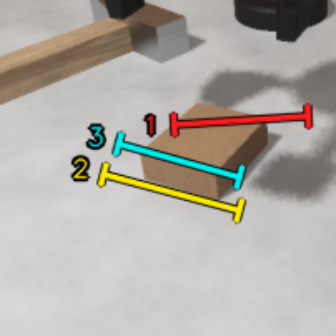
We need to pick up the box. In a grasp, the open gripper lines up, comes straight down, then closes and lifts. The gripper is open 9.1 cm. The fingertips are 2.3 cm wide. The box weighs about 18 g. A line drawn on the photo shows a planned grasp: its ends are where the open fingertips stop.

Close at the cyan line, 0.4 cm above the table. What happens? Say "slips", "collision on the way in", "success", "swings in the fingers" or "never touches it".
success
